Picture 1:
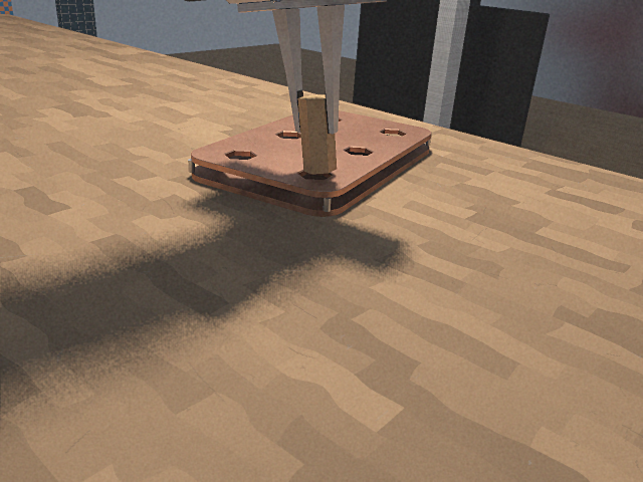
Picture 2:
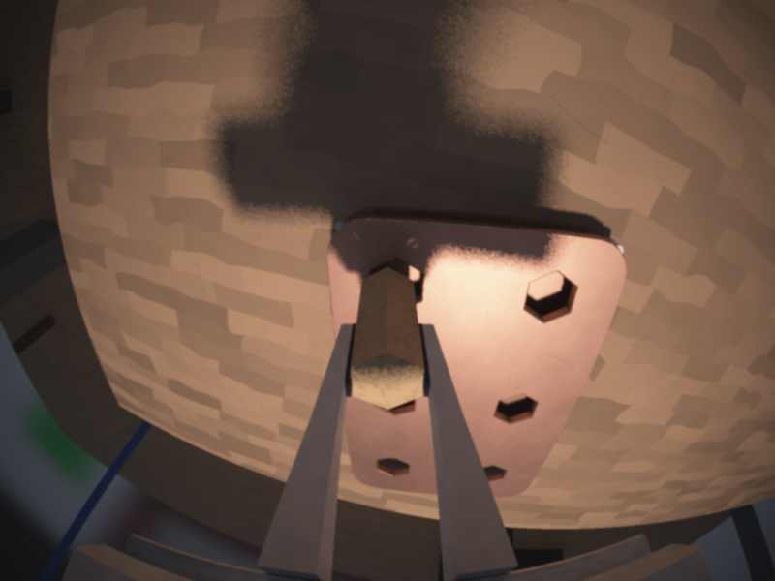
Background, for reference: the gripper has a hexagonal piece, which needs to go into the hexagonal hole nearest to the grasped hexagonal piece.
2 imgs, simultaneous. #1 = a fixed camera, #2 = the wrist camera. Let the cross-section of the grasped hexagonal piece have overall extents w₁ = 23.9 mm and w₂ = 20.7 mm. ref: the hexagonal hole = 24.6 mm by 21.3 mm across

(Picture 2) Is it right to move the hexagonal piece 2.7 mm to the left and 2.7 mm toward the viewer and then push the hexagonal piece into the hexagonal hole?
No. That move goes the wrong way. Swing the hexagonal piece's back end 9° to the left, pivoting on its tip. Move the hexagonal piece 2.7 mm to the right and 2.7 mm toward the viewer. Then guide it straight in.
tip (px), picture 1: (320, 170)
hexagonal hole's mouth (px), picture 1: (314, 173)
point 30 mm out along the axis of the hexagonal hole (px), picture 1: (317, 133)
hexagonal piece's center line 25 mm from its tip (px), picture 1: (317, 135)
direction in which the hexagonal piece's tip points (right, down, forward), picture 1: [0.07, 0.93, 0.36]
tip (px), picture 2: (387, 292)
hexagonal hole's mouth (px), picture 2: (396, 285)
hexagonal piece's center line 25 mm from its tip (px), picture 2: (387, 329)
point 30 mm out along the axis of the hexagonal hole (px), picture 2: (384, 327)
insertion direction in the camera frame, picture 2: [0.16, -0.48, 0.86]
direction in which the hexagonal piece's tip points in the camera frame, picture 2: [0.00, -0.50, 0.86]
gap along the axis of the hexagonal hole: 3.2 mm
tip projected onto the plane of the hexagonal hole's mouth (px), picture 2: (388, 289)
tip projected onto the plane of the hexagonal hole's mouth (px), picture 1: (320, 174)

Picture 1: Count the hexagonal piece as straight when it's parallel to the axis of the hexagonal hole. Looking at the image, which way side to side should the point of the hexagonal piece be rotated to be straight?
Left

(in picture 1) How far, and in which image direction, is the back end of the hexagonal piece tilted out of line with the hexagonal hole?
7° to the left

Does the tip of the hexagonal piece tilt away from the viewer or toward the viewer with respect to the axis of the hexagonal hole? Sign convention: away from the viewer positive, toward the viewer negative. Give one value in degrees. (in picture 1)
-5

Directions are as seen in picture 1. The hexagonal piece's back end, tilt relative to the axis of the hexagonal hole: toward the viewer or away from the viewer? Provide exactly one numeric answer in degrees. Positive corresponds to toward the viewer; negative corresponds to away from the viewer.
-5
